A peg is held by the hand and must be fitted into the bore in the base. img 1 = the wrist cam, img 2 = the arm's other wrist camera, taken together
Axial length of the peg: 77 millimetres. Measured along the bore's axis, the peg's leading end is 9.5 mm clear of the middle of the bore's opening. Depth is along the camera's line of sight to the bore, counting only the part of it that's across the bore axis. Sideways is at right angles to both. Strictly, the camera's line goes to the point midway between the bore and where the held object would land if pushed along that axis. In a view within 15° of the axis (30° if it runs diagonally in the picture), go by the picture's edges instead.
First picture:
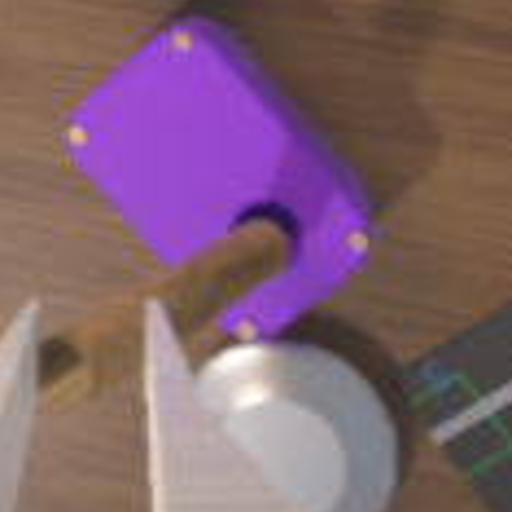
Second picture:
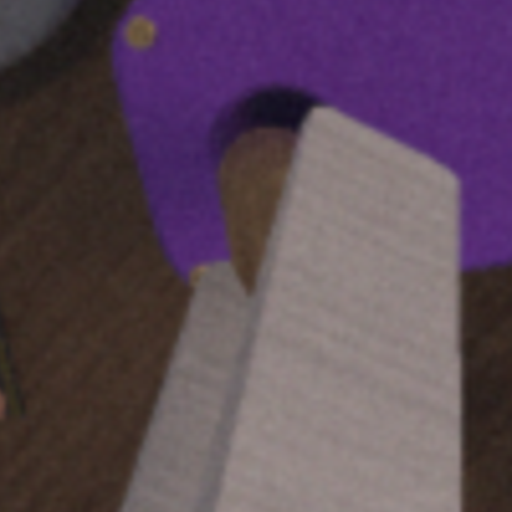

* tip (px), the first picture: [263, 248]
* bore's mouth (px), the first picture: [267, 236]
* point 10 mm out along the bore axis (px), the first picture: [264, 249]
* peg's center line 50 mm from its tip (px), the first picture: [146, 322]
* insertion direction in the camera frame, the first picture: [0.22, -0.11, 0.97]
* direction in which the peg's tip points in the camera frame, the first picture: [0.58, -0.11, 0.81]
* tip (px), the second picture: [270, 180]
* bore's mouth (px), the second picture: [279, 151]
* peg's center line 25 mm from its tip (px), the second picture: [279, 195]
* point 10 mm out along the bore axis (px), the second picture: [268, 182]
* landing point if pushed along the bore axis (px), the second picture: [280, 151]
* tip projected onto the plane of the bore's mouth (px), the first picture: [266, 236]

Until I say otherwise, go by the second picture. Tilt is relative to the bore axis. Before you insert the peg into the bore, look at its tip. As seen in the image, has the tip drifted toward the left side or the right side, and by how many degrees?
The left side, 4 degrees

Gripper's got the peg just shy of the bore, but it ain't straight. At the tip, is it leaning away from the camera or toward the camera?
Away
